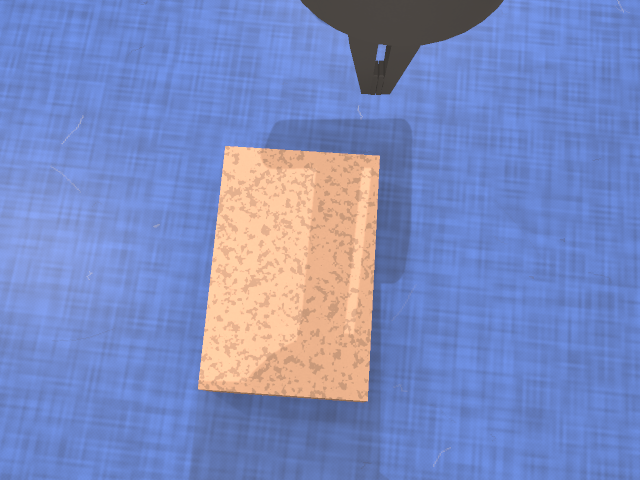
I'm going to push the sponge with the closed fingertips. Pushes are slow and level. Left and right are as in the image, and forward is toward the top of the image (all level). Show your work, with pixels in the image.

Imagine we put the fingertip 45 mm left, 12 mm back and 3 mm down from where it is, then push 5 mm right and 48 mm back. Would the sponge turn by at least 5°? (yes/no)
Center of mass: (294, 274)
Path: (278, 113) to (286, 213)
Looking along the push, its line passes 1 mm right of the center of mass.
That leaves almost no lever to turn it.
Answer: no
